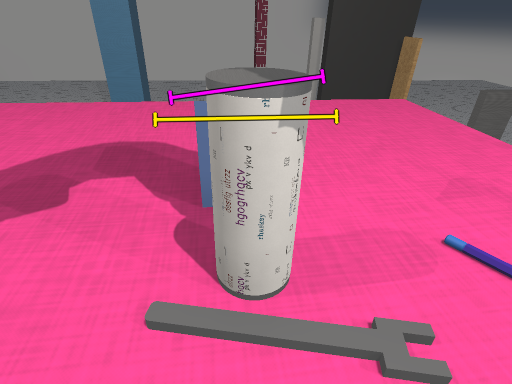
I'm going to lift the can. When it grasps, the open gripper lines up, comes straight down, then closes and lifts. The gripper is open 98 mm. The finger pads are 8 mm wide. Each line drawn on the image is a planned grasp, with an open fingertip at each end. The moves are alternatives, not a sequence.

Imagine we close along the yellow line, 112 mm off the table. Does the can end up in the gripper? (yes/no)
yes

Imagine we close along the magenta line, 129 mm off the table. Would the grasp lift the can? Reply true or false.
true
